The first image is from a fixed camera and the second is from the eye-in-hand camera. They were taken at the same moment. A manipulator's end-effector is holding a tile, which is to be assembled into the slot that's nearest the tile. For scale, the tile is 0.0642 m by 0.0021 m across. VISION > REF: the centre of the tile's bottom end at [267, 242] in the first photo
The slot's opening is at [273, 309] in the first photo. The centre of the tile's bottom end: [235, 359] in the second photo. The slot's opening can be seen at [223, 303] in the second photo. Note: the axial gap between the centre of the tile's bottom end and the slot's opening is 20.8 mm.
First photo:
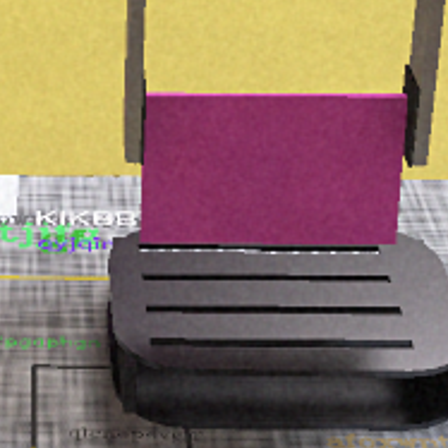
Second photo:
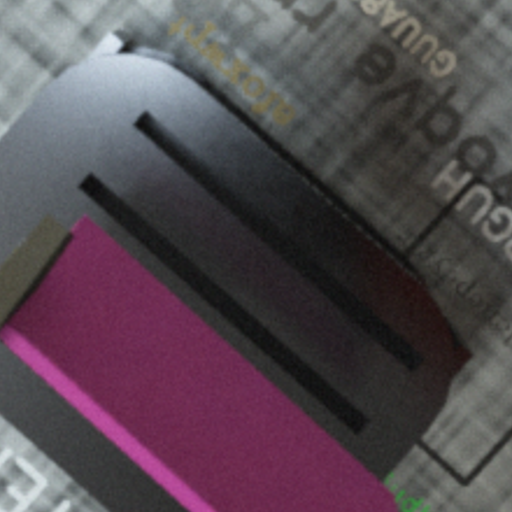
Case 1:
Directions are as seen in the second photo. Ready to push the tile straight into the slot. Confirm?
Not yet. Tilt the tile's tail end 2° to the right and 3° toward the viewer, pivoting on its leading end. Shift the tile 2.5 mm to the left and 1.4 mm toward the viewer. Then push it straight in.
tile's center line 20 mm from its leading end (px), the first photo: [271, 170]
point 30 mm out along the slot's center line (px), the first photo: [280, 209]
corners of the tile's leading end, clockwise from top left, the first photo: [142, 239], [391, 241], [393, 245], [142, 243]
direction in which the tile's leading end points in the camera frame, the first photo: [0.01, 0.94, 0.34]
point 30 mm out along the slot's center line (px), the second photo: [217, 373]
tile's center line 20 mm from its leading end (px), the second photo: [226, 425]
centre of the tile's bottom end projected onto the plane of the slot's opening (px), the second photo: [237, 312]
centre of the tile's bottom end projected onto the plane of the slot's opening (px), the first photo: [262, 310]
